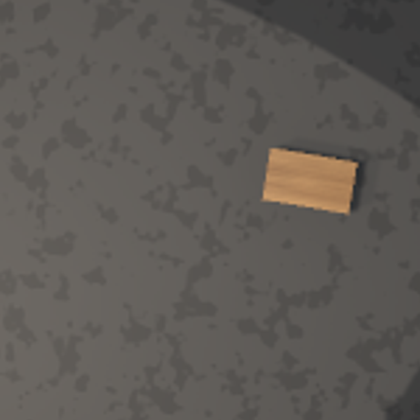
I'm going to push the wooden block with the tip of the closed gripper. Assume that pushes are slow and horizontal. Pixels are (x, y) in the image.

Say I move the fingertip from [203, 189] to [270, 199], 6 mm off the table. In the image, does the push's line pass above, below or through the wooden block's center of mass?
Below it

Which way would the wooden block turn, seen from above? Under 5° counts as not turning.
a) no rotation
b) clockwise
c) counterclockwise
c
